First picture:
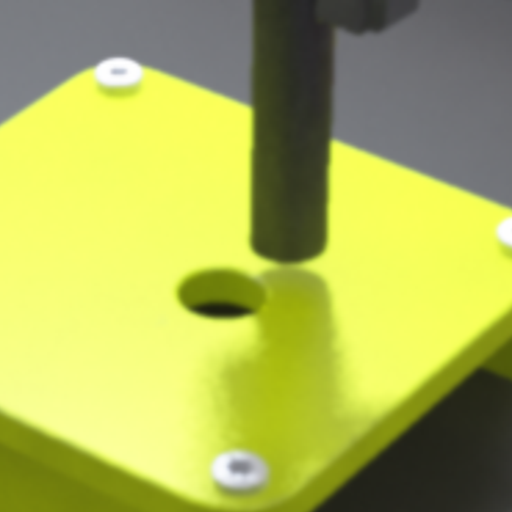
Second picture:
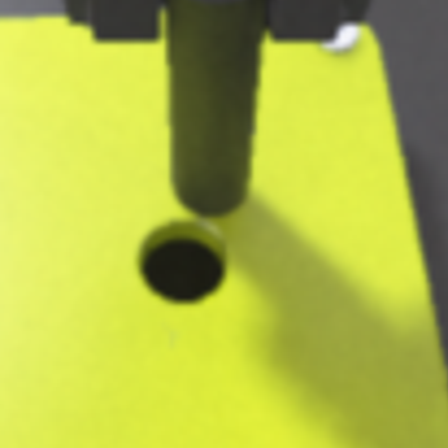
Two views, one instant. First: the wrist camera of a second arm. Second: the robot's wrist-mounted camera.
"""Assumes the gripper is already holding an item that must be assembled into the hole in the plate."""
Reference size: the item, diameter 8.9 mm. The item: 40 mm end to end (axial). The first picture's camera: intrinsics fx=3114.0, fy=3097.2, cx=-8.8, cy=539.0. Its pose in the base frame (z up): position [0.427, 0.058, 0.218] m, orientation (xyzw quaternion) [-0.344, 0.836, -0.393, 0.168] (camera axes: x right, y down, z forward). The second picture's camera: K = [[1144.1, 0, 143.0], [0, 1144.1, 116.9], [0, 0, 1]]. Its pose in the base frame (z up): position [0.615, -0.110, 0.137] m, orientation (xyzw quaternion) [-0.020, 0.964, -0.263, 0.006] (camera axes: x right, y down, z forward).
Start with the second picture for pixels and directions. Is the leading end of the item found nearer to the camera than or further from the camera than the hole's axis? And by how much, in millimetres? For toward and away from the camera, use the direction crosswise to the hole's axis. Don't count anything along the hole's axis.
8.0 mm further
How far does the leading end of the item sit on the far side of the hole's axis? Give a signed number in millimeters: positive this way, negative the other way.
8.0
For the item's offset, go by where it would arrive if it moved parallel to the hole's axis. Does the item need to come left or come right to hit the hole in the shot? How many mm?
Left, 2.1 mm
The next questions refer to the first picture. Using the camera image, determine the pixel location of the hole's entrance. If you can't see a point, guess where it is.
(222,292)
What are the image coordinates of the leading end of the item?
(288,243)
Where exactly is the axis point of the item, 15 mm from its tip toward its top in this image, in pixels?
(291,126)
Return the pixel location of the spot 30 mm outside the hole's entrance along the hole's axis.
(232,59)
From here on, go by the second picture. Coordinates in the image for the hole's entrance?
(184,260)
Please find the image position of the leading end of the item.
(210,182)
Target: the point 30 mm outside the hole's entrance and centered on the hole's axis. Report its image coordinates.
(194,125)
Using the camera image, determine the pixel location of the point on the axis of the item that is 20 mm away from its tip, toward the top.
(213,86)
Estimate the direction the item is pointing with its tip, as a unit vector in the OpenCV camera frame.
[0.04, 0.51, 0.86]
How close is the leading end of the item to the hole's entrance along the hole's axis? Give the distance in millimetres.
4.1 mm
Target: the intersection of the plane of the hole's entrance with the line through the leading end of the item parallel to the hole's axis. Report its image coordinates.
(208,198)
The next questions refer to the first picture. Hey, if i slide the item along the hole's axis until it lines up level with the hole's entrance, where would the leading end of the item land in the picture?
(286,273)
